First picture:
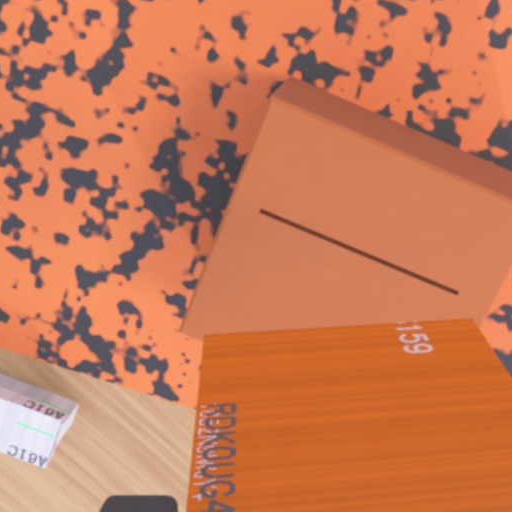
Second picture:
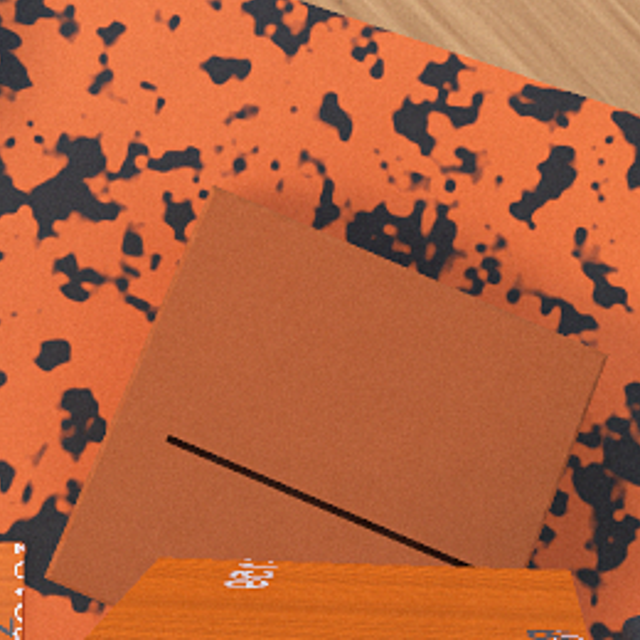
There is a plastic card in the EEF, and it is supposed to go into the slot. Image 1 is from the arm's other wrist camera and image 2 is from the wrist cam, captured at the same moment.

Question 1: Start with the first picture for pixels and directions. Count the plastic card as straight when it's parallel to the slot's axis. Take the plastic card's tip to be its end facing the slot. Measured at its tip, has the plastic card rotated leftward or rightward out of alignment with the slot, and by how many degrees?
Leftward, 11°

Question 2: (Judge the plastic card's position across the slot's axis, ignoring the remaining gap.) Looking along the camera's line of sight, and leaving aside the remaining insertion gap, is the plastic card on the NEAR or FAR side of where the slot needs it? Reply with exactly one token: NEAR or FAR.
FAR

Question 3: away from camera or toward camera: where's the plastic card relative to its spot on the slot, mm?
away from camera, 1.1 mm

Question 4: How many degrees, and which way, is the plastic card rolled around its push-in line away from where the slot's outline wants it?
23° counterclockwise.

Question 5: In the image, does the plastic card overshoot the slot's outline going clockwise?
No.

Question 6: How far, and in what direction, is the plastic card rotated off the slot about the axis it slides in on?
23 degrees counterclockwise

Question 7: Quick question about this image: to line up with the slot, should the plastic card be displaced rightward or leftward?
It should be displaced rightward.
